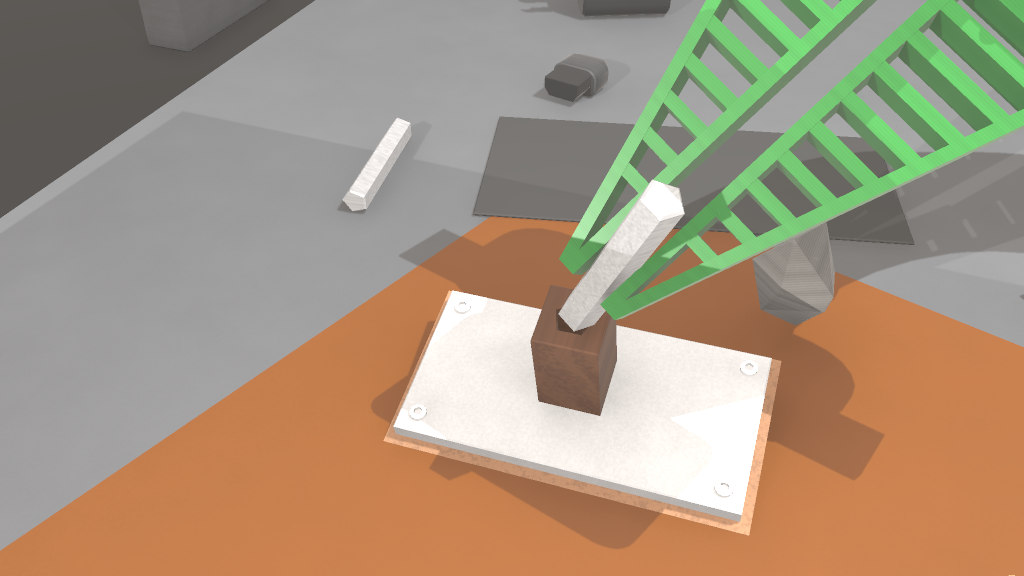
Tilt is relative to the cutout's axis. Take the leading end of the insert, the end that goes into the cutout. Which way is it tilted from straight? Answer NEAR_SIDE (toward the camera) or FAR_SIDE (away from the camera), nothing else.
FAR_SIDE
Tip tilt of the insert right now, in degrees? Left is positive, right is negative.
+19°
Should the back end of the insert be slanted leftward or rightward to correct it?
It should be slanted leftward.
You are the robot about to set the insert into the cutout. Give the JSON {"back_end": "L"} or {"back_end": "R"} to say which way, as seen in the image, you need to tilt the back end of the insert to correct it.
{"back_end": "L"}
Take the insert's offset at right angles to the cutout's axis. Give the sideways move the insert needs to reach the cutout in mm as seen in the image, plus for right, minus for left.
-0.7 mm
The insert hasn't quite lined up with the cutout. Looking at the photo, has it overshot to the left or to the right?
It has overshot to the right.
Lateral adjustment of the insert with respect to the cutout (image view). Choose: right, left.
Left
